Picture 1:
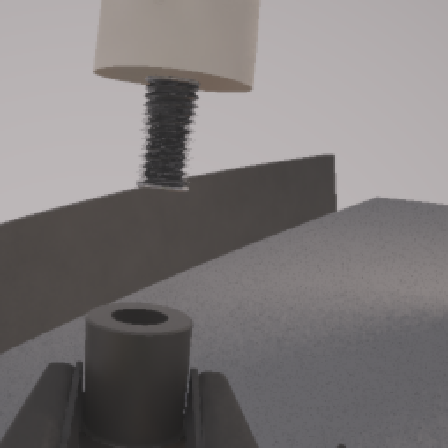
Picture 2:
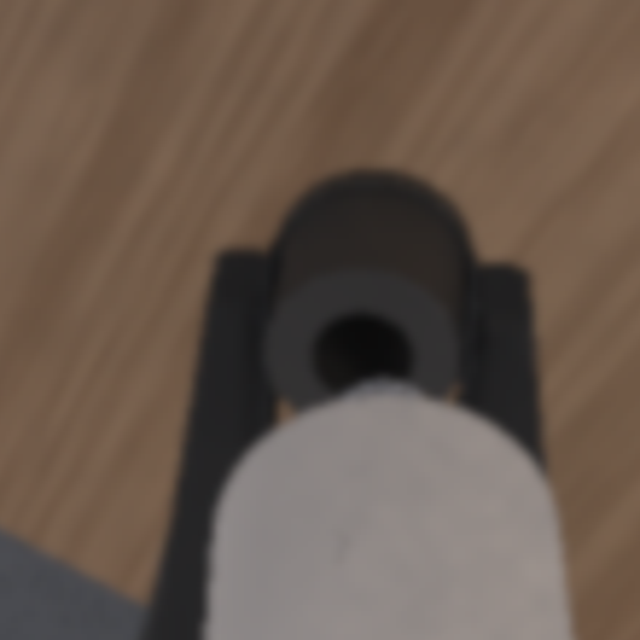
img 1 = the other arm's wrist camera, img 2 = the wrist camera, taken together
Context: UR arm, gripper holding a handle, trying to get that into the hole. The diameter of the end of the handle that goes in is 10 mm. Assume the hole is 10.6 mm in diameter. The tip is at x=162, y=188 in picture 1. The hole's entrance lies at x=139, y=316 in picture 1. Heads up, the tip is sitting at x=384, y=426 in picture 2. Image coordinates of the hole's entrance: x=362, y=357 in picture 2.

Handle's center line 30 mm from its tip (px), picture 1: x=178, y=29
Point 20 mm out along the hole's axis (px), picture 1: x=144, y=208
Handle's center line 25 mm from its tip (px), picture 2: x=387, y=575
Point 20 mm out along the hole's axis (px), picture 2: x=351, y=452
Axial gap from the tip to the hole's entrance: 23.3 mm
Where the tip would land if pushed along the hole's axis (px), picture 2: x=394, y=317
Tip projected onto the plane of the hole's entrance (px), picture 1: x=155, y=310

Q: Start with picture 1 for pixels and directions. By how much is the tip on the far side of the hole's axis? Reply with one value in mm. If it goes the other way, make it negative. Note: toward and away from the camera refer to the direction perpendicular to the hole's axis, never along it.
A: 4.9

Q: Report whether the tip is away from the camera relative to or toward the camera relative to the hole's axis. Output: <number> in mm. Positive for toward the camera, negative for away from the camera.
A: -4.9

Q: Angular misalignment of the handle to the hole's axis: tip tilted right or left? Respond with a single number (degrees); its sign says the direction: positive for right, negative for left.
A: -3

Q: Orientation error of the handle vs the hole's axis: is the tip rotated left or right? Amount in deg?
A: Left, 3°
